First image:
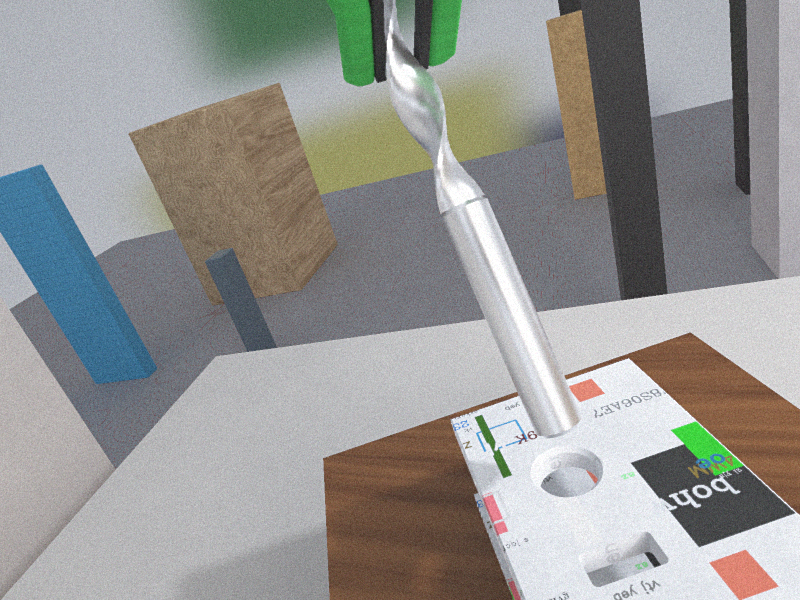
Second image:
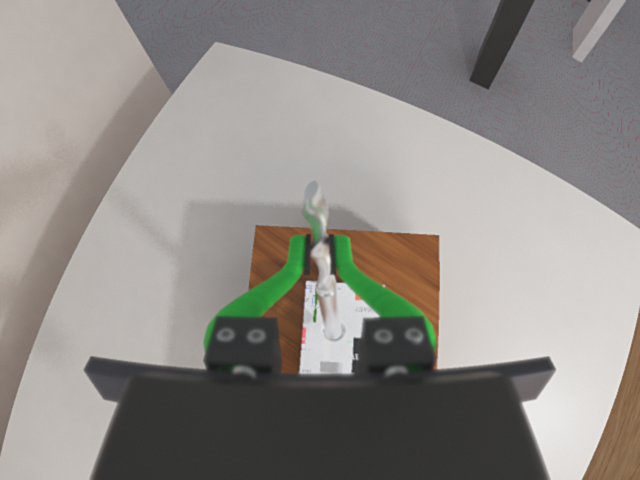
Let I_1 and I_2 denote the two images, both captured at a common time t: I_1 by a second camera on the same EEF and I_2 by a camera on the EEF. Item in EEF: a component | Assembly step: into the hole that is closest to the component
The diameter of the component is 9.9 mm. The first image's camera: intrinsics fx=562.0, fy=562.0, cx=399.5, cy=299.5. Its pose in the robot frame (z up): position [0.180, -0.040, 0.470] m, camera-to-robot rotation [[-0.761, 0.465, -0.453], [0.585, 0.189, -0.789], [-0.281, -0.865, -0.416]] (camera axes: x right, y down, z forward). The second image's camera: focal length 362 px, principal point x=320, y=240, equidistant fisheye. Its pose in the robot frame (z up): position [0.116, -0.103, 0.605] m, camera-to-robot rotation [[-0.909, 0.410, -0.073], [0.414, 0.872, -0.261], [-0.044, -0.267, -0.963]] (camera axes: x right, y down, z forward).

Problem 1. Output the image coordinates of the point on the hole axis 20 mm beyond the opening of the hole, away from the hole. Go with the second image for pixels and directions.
x=333, y=329

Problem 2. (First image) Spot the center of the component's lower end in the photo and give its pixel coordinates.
x=560, y=429

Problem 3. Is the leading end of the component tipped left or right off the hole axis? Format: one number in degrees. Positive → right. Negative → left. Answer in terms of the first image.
11

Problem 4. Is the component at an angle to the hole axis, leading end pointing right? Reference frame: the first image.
yes

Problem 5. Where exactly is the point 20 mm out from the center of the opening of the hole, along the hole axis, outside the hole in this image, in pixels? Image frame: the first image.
x=550, y=396

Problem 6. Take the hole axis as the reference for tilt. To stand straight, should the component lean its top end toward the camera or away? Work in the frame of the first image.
toward

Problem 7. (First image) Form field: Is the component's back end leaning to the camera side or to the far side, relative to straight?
The back end leans 22° to the far side.

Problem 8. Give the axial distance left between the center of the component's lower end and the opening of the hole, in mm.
12.9 mm

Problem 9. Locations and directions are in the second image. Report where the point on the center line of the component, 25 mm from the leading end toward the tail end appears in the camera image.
x=330, y=312

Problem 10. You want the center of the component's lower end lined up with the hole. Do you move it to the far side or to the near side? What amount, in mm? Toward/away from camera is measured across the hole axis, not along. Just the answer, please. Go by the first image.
far side, 1.7 mm

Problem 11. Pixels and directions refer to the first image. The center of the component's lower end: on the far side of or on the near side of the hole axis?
near side

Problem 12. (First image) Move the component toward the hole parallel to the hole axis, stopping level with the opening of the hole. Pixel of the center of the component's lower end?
x=570, y=475

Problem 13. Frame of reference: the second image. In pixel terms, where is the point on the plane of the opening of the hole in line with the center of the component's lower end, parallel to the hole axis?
x=333, y=332

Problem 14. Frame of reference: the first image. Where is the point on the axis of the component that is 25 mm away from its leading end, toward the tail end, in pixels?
x=511, y=316

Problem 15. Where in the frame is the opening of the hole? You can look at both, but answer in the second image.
x=333, y=329

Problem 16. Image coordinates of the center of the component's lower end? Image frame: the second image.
x=333, y=332

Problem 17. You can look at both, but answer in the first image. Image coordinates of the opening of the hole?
x=566, y=470

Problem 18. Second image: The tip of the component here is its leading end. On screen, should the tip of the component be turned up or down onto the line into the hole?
up

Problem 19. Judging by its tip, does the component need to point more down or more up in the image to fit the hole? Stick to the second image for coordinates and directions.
up

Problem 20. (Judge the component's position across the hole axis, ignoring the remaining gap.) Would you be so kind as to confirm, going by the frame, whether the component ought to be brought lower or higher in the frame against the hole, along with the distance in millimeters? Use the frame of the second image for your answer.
Higher, 1.8 mm
